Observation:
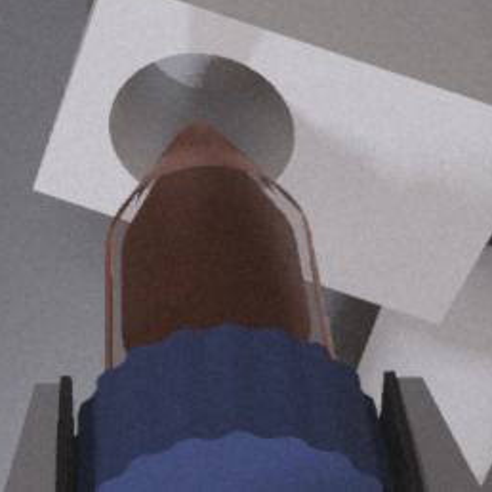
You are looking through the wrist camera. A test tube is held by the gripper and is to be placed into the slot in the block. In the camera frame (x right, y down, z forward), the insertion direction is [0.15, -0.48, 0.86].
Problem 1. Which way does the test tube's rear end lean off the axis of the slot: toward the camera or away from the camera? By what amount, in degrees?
Toward, 2 degrees
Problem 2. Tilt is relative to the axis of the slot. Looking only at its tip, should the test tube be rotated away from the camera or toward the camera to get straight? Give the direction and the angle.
Toward the camera, 2°
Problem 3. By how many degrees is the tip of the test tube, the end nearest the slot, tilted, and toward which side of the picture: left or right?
8° to the left
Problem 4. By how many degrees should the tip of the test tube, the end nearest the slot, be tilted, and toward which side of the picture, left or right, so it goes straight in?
8° to the right
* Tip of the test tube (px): [198, 141]
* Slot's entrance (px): [200, 132]
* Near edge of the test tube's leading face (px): [201, 122]
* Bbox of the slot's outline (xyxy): [109, 53, 294, 206]
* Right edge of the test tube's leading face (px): [221, 143]
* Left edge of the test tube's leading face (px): [175, 139]
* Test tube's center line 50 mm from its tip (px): [228, 460]
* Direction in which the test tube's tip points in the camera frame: [0.00, -0.48, 0.88]
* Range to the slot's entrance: 17.5 cm
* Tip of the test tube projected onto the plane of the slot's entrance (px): [201, 126]
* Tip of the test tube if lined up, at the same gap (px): [198, 147]
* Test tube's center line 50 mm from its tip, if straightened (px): [147, 461]
